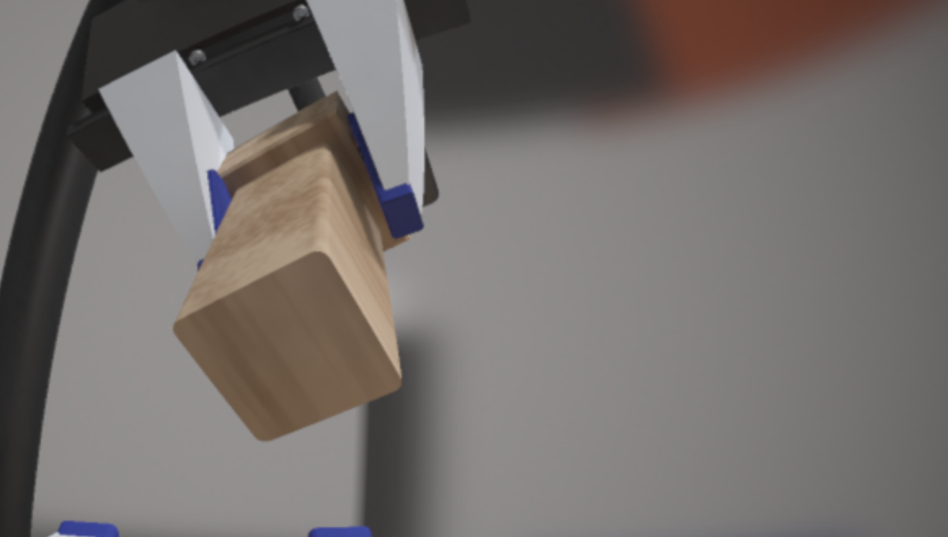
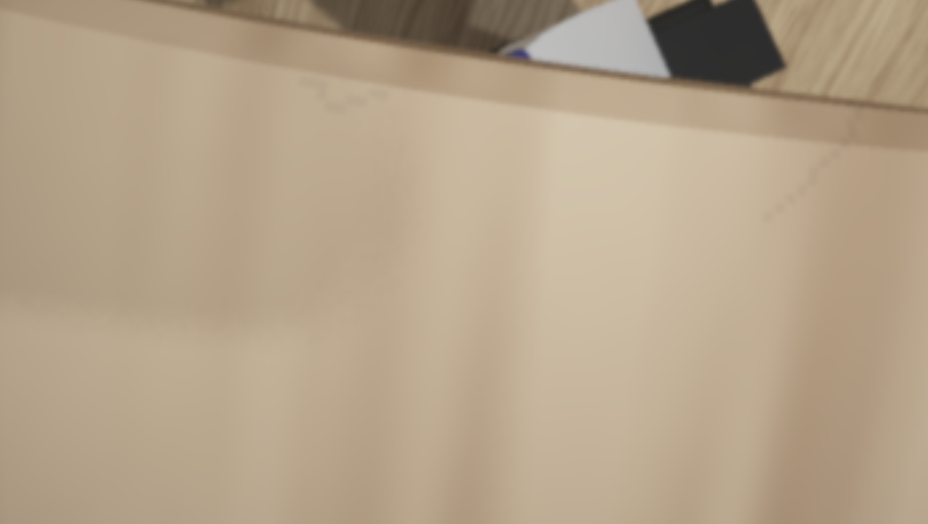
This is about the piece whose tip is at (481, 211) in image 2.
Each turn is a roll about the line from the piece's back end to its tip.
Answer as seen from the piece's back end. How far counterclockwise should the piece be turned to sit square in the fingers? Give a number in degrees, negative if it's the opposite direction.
+8

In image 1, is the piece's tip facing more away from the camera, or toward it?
toward

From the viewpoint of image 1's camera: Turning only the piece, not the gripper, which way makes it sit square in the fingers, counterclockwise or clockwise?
clockwise
